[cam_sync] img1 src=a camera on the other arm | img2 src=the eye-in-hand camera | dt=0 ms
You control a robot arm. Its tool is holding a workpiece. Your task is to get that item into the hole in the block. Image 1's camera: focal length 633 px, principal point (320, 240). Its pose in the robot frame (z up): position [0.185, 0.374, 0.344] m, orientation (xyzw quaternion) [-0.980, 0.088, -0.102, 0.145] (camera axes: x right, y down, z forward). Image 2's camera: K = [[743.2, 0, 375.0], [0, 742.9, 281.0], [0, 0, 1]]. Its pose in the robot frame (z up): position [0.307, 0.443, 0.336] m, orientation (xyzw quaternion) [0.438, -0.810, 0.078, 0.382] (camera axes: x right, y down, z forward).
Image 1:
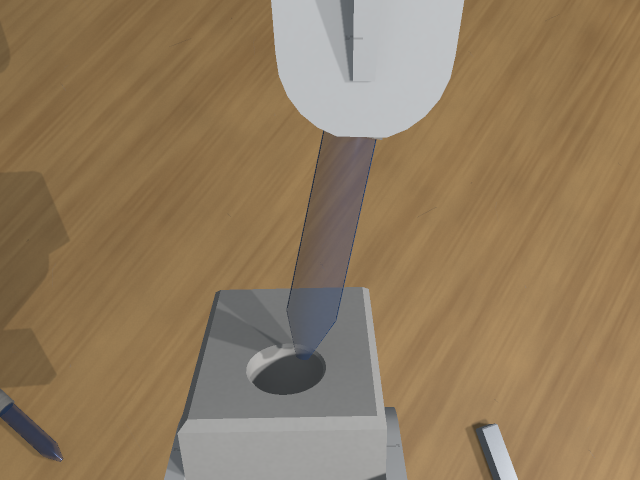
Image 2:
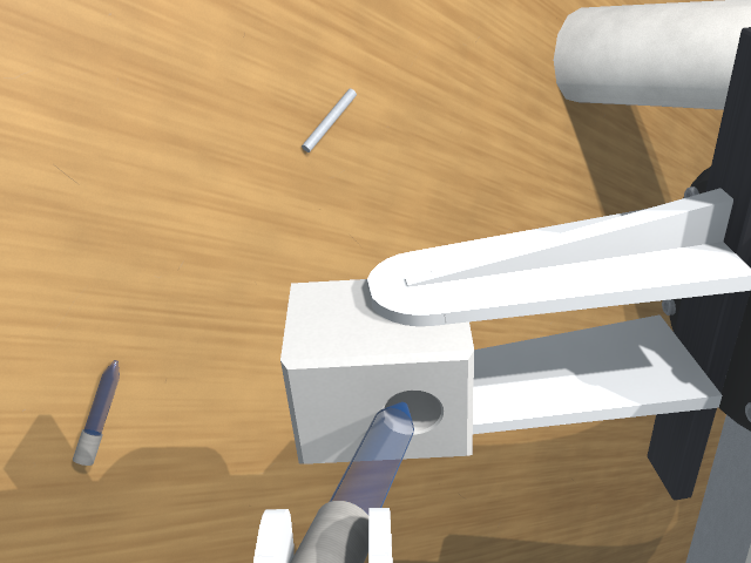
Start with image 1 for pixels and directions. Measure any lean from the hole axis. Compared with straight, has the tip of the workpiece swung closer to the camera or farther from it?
closer
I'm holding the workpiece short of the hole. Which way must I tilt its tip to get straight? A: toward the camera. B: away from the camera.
B
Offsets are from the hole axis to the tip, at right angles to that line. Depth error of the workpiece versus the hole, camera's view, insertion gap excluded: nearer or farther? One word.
farther
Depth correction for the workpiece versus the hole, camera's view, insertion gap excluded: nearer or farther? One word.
nearer
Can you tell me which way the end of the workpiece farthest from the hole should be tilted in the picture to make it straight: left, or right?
Left
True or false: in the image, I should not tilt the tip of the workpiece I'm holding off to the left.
True
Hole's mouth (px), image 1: (286, 367)
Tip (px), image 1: (302, 357)
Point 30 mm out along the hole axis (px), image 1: (275, 196)
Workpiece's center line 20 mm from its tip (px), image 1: (327, 239)
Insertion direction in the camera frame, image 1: [0.02, 0.89, 0.46]
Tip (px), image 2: (402, 406)
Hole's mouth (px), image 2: (412, 413)
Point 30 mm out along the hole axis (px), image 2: (421, 538)
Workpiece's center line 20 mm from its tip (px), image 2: (375, 464)
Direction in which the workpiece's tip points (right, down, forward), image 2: [0.28, -0.37, 0.88]
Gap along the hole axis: 0.5 mm
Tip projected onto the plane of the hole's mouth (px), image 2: (402, 404)
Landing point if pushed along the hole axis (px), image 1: (302, 360)
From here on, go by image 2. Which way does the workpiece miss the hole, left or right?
left
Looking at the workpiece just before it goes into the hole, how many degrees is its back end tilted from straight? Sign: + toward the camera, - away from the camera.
+14°
